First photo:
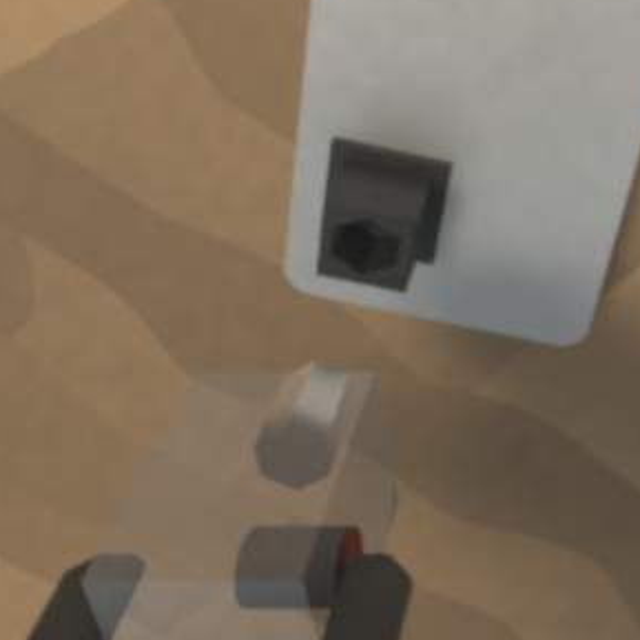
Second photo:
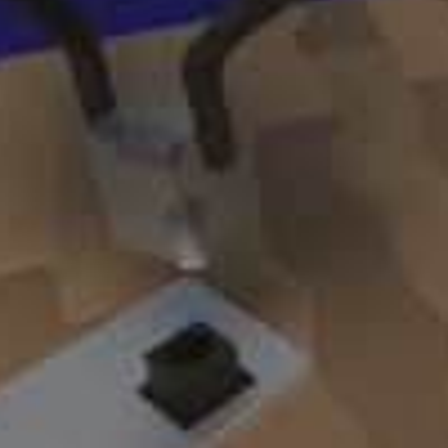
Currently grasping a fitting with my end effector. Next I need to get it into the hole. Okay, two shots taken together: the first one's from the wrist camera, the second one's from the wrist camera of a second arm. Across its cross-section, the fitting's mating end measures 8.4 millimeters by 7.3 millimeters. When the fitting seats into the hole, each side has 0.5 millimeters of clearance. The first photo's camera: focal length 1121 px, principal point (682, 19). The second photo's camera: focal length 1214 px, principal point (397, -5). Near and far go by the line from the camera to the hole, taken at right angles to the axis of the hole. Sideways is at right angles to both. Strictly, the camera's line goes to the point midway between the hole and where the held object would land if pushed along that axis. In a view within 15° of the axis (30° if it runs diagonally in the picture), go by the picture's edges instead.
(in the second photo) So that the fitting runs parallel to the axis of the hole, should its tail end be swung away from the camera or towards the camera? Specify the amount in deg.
Away, 1°

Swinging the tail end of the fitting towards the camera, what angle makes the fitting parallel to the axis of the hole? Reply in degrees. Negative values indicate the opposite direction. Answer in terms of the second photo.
-1

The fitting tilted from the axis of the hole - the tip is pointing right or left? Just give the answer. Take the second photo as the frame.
Right

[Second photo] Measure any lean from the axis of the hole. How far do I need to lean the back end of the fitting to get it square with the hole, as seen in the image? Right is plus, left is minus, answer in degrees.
3°

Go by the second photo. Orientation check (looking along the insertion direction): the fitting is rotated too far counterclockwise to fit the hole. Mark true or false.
True

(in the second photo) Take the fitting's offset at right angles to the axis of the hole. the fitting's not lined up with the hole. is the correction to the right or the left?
to the left

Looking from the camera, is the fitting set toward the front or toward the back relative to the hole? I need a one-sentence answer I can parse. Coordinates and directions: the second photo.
It is set toward the back.

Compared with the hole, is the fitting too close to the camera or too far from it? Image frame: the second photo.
Too far
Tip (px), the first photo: (320, 388)
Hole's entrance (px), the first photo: (365, 248)
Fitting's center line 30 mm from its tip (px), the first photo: (221, 634)
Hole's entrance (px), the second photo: (189, 348)
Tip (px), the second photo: (196, 256)
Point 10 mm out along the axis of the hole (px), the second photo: (180, 305)
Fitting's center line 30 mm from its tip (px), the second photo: (162, 119)
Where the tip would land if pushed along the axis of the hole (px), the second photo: (210, 332)
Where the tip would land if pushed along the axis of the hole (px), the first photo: (364, 281)
